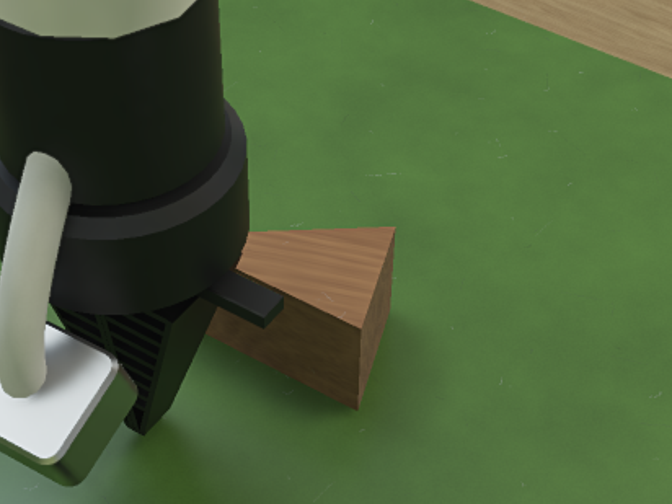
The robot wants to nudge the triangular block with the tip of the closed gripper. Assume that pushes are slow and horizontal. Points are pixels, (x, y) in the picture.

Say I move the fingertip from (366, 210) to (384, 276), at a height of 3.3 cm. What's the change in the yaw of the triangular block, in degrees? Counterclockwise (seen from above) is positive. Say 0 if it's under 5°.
-31
